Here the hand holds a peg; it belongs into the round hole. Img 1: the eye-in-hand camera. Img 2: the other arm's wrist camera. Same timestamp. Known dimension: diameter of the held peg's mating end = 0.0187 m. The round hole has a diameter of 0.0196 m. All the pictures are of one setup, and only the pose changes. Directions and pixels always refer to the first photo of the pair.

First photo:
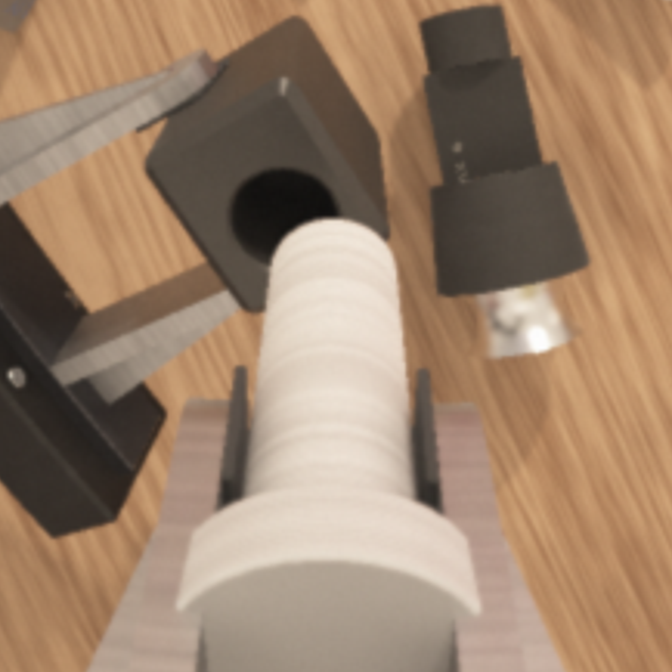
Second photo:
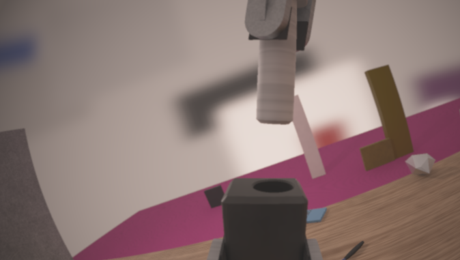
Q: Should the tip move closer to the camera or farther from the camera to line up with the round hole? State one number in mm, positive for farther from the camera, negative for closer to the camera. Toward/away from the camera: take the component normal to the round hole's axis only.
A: 5.6
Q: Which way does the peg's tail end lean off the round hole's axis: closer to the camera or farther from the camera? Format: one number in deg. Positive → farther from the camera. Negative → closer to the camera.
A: 3
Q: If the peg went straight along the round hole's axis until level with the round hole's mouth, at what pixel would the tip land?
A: (334, 197)

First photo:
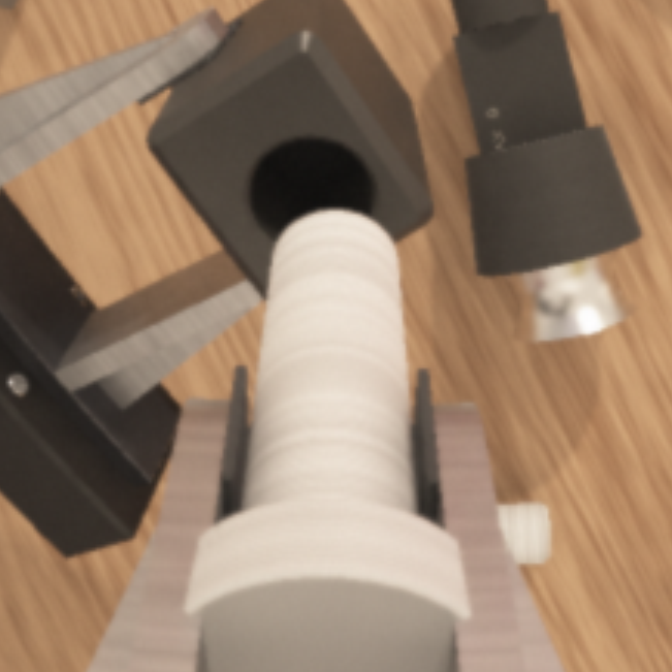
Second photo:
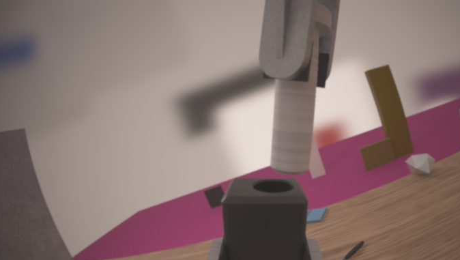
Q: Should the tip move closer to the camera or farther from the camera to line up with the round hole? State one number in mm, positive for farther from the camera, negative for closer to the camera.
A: -6.3
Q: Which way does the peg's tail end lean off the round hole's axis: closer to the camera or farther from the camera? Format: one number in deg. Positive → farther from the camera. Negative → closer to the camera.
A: 4
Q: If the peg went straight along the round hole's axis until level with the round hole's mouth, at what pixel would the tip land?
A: (335, 237)

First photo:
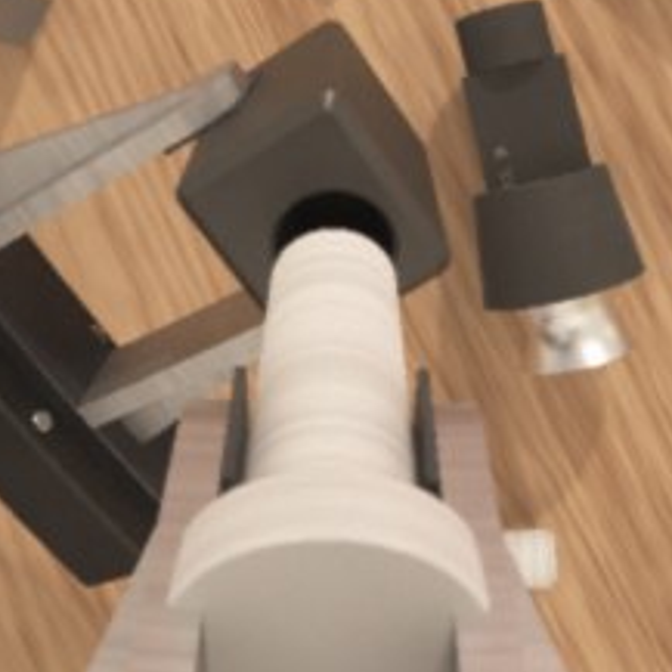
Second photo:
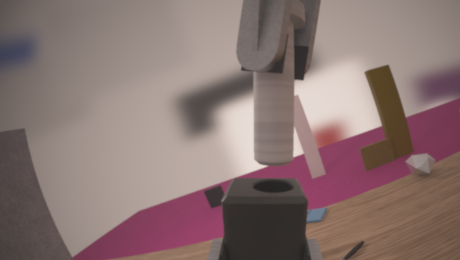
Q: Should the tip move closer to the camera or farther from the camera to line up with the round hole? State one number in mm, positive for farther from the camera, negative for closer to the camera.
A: 0.0
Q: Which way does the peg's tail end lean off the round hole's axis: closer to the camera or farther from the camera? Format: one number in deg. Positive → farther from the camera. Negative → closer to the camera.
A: 0
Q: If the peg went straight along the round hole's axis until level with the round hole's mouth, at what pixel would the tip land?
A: (334, 249)

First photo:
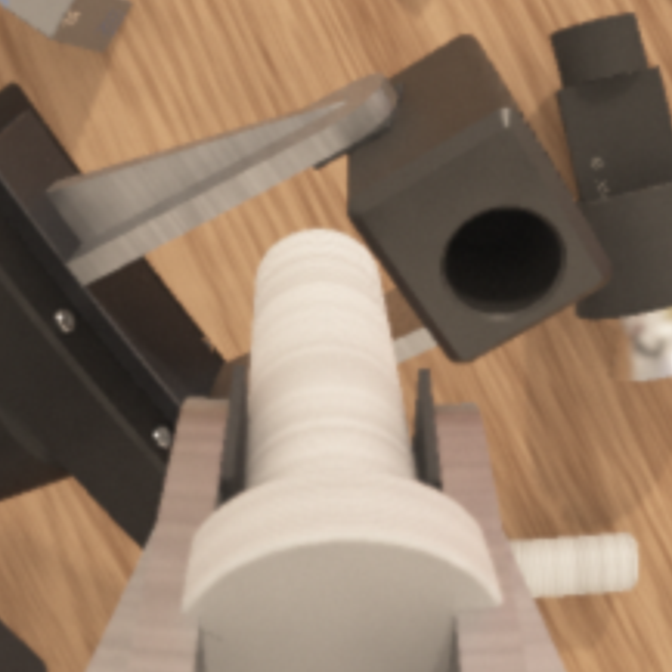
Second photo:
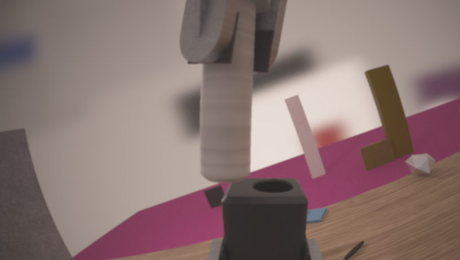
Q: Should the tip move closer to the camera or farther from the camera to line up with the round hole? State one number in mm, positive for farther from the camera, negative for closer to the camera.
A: 7.6
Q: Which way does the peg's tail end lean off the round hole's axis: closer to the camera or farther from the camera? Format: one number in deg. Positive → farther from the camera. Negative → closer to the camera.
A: 1
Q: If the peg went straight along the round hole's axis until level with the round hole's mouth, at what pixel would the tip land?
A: (318, 250)
